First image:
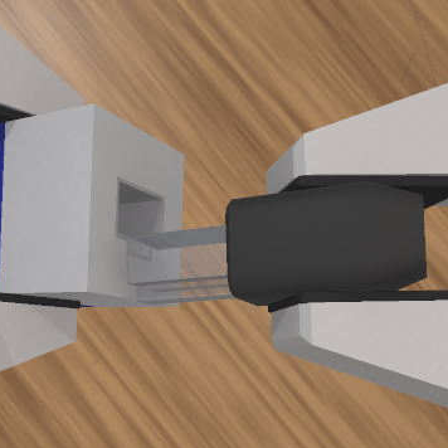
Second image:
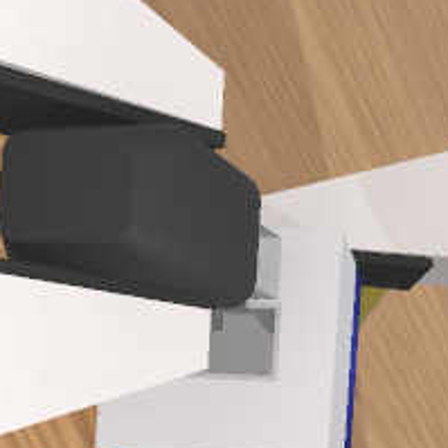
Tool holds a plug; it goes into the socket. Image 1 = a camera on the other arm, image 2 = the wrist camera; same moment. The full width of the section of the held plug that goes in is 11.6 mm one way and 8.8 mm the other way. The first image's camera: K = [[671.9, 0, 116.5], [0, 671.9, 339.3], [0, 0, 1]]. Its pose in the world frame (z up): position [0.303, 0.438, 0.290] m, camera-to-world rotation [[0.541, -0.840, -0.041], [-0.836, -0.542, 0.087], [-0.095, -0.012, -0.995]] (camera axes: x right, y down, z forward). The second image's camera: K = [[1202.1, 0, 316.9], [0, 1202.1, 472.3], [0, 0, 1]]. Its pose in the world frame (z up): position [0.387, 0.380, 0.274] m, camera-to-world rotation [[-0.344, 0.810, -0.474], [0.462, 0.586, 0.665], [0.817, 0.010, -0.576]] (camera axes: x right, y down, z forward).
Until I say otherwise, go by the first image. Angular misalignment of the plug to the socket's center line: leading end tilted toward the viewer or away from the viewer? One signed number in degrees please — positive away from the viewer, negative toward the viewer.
-9
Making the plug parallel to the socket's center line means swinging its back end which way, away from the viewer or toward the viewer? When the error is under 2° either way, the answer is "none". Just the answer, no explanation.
Toward
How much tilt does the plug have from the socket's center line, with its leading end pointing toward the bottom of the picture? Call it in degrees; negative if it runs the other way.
2
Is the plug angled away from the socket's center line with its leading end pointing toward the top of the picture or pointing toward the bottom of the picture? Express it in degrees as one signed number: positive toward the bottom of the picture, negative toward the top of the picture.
2
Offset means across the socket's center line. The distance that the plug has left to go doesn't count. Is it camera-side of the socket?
Yes.
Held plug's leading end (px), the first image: [142, 266]
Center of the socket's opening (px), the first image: [140, 215]
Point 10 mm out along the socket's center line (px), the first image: [201, 209]
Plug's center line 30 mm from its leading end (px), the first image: [357, 244]
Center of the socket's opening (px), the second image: [218, 340]
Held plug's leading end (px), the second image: [229, 268]
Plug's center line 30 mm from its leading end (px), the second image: [109, 208]
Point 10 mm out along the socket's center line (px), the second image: [197, 322]
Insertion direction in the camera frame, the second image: [0.12, 0.07, 0.99]
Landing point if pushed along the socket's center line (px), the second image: [231, 270]
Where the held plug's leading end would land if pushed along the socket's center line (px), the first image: [135, 266]
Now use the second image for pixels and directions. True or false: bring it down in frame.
True
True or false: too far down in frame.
False
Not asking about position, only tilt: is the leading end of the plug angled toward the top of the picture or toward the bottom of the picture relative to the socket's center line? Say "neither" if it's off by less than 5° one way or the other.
neither
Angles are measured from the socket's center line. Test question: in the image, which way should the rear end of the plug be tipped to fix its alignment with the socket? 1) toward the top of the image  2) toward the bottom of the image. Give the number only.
1
